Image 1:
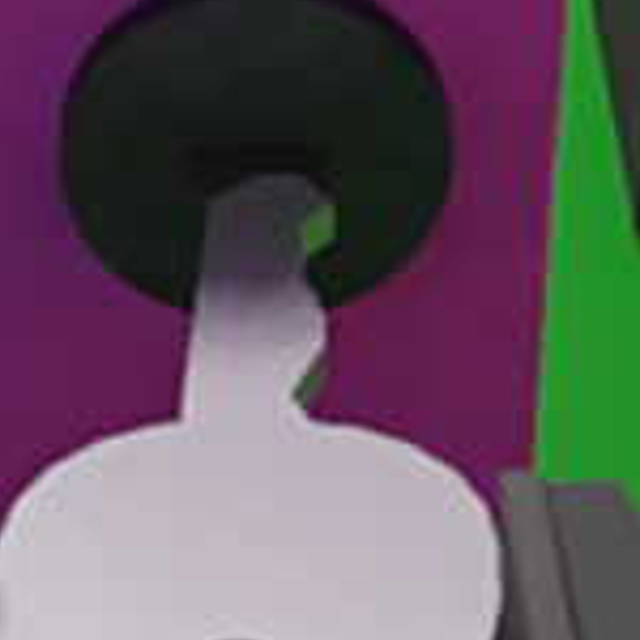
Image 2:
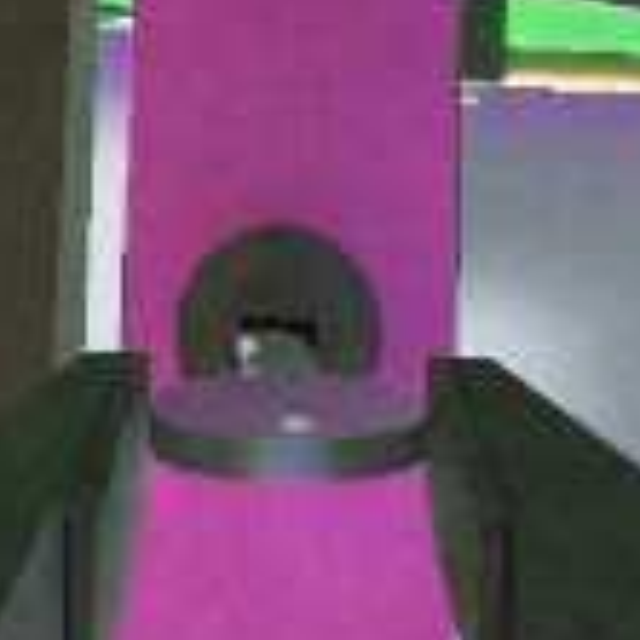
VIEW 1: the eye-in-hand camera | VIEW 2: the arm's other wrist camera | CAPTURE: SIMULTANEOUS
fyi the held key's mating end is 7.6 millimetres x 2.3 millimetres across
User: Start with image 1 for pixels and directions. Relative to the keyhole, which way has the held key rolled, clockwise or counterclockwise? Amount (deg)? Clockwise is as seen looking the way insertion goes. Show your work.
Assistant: Across its tip, its midline runs from (260, 192) to (300, 192)
Matched to the keyhole, that would run from (260, 191) to (300, 193)
So it's rolled about 1° counterclockwise
Final answer: Counterclockwise, 1°
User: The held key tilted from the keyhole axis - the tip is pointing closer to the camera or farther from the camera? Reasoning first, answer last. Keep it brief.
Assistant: Tip at (280, 192)
30 mm back along its center line: (252, 516)
If it were straight, that would be at (294, 553)
The difference has a component of 35.9 px closer to the camera
At about 15.89 px/mm, that's 35.9 / 15.89 = 2.3 mm
Its rear end leans asin(2.3 / 30) = 4° that way, so its tip points farther from the camera
Final answer: Farther
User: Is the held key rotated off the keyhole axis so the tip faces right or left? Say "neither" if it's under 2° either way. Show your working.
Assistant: Tip at (280, 192)
30 mm back along its center line: (252, 516)
If it were straight, that would be at (294, 553)
The difference has a component of 40.4 px left
At about 21.03 px/mm, that's 40.4 / 21.03 = 1.9 mm
Its rear end leans asin(1.9 / 30) = 4° that way, so its tip points right
Final answer: Right
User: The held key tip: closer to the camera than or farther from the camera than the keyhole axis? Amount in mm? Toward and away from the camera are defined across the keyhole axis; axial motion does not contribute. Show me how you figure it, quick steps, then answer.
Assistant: Tip at (280, 192), keyhole at (256, 165)
Gap along the axis ≈ 3.6 mm
Pushed straight in, it lands at (279, 156)
Its miss has a component of 8.5 px closer to the camera
Scale that way ≈ 14.22 px/mm
Offset = 8.5 / 14.22 = 0.6 mm
Final answer: Closer, 0.6 mm
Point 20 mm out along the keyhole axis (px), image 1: (262, 383)
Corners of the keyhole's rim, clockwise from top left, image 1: (184, 144), (328, 143), (327, 186), (185, 187)
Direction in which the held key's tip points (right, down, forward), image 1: [0.03, -0.46, 0.89]
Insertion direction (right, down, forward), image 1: [-0.03, -0.53, 0.85]
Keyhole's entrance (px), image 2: (278, 332)
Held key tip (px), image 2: (266, 341)
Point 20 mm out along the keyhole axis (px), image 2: (277, 354)
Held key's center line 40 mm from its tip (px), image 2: (290, 435)
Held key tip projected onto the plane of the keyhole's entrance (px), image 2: (266, 337)
